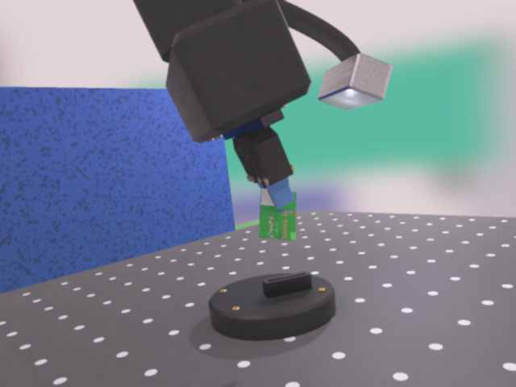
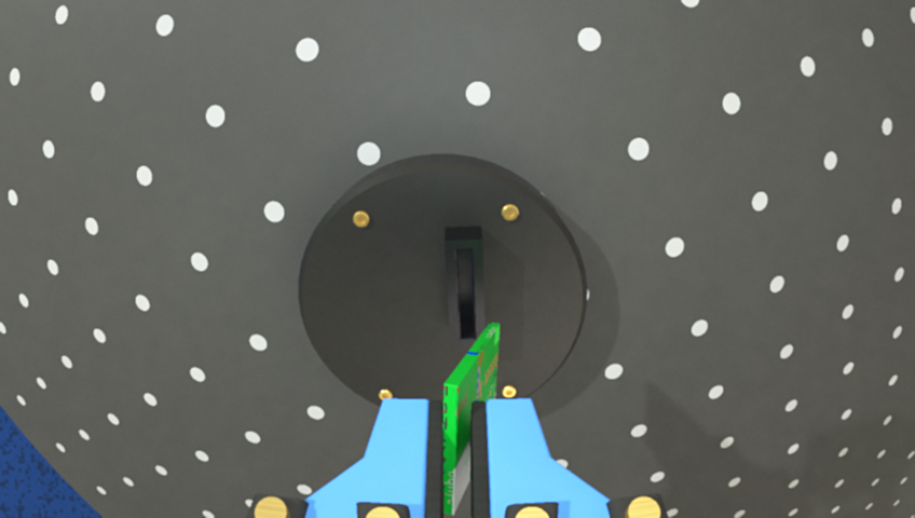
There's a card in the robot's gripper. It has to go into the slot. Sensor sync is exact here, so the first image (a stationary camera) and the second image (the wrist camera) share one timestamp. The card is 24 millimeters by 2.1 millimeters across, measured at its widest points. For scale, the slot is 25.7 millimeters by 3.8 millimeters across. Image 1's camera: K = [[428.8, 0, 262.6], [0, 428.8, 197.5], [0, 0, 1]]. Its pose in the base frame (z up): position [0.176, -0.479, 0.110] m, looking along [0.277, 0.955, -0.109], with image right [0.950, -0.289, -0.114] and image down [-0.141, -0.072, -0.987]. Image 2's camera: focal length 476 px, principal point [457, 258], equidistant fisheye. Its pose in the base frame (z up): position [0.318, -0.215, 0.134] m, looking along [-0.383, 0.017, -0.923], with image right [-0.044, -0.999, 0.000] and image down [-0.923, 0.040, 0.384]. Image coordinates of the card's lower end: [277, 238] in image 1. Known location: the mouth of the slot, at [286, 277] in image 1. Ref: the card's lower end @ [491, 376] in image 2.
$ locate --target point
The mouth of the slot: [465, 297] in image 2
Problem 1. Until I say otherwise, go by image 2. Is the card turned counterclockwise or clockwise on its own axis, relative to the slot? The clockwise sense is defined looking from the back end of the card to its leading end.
Clockwise
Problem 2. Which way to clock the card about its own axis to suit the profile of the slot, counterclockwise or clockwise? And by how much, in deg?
Counterclockwise, 3°
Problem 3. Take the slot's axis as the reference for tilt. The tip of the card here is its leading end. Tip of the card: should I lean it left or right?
Left.
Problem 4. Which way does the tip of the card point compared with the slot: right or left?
Right
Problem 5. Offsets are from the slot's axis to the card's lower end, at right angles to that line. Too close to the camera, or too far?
Too far.
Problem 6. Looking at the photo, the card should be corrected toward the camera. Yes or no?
Yes
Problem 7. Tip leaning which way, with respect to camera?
Away from the camera.
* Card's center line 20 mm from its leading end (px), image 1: [278, 208]
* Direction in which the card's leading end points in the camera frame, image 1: [-0.04, 0.98, -0.21]
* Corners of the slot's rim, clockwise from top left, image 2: [456, 251], [471, 250], [474, 339], [460, 339]
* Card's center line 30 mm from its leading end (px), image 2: [452, 449]
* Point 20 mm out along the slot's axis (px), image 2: [467, 338]
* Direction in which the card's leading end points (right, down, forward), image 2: [0.27, -0.15, 0.95]
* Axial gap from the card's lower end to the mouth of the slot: 28 mm
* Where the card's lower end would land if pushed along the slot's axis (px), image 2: [485, 313]
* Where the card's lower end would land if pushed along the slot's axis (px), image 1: [281, 280]
